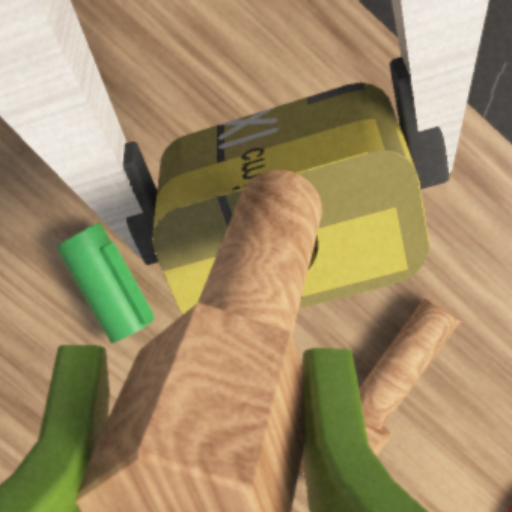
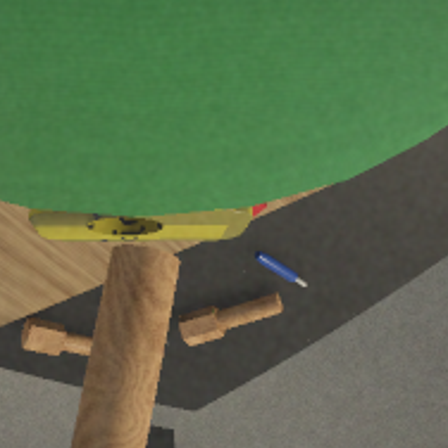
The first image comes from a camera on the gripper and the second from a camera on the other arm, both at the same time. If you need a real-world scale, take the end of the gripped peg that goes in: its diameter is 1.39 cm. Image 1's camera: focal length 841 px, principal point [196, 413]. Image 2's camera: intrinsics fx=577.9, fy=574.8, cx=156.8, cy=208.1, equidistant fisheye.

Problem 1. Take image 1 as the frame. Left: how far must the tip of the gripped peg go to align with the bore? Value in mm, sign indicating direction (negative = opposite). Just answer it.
2
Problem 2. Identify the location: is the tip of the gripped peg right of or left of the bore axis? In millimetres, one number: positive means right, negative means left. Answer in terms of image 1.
2
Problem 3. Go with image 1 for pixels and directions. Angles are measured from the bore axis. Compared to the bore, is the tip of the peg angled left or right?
Right.
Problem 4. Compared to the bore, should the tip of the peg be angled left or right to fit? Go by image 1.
Left.
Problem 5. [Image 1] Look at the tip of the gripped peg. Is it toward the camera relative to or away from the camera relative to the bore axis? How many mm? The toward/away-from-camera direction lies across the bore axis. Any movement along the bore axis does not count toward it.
Toward, 13 mm
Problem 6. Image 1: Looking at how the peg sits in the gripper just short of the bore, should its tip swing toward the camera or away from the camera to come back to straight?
Its tip should swing 3° toward the camera.
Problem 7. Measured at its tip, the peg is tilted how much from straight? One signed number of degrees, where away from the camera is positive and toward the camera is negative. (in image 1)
+3°
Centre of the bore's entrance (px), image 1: [271, 248]
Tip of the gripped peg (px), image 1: [279, 209]
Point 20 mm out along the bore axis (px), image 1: [276, 313]
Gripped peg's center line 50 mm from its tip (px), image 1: [216, 405]
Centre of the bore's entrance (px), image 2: [125, 227]
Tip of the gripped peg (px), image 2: [145, 256]
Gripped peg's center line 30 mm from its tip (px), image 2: [116, 403]
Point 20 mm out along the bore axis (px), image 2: [125, 315]
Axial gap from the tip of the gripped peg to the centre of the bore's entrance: 9 mm
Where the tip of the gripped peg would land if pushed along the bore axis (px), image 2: [145, 212]
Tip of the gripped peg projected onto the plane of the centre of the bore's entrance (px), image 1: [277, 182]
